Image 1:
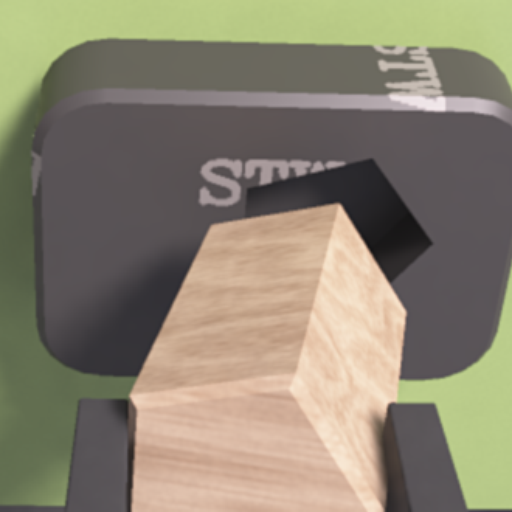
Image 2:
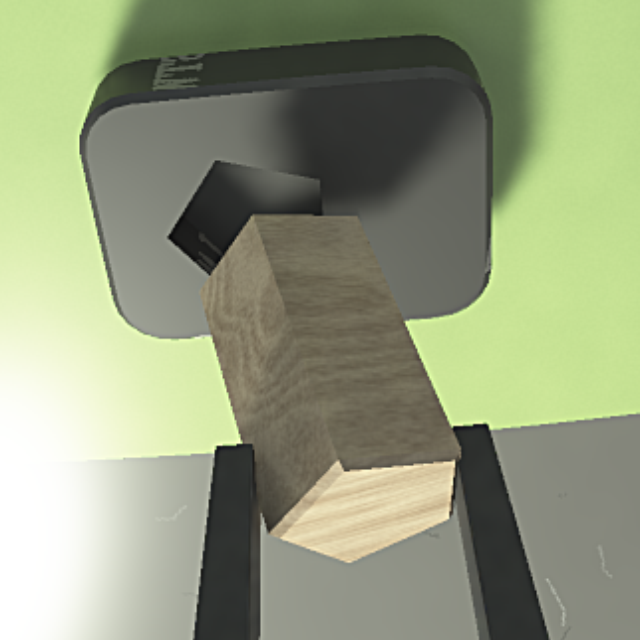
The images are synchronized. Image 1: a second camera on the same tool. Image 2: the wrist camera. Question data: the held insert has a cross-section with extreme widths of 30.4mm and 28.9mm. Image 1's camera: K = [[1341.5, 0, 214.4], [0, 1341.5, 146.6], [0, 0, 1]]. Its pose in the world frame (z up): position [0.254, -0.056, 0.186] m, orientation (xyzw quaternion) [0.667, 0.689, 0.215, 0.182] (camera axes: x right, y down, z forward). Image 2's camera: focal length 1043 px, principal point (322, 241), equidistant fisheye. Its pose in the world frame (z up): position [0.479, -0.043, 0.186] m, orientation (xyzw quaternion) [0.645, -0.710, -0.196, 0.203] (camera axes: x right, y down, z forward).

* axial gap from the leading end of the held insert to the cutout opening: 12.7 mm
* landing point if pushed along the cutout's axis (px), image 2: (285, 227)

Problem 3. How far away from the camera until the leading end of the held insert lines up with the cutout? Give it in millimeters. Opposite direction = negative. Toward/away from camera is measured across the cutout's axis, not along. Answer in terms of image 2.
0.7

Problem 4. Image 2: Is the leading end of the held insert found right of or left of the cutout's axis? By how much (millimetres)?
right, 6.1 mm

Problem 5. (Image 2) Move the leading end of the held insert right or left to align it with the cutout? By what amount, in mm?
left, 6.1 mm
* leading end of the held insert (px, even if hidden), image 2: (286, 265)
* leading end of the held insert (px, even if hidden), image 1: (296, 292)
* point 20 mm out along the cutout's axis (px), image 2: (250, 292)
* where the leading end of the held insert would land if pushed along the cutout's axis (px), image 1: (288, 240)

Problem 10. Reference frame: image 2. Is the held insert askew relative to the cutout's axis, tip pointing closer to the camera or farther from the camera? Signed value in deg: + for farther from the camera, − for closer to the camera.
-11
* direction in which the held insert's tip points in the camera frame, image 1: [0.18, -0.32, 0.93]
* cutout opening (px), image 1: (328, 241)
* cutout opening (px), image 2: (253, 230)
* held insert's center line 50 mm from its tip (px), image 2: (372, 501)

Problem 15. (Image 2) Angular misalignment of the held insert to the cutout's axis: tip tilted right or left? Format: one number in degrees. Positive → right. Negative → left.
-14

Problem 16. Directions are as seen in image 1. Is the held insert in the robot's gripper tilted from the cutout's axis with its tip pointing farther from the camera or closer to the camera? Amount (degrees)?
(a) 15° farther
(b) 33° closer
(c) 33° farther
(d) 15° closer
a

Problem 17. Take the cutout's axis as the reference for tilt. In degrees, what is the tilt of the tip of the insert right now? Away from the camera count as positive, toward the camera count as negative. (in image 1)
+15°

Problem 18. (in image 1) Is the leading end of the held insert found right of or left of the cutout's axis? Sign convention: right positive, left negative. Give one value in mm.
-6.0

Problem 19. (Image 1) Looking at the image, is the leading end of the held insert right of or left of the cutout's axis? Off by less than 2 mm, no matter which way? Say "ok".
left

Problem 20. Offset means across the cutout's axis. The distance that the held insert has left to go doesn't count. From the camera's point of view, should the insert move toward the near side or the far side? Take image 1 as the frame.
Toward the far side.

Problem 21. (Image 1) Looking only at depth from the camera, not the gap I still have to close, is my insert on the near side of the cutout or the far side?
It's on the near side.
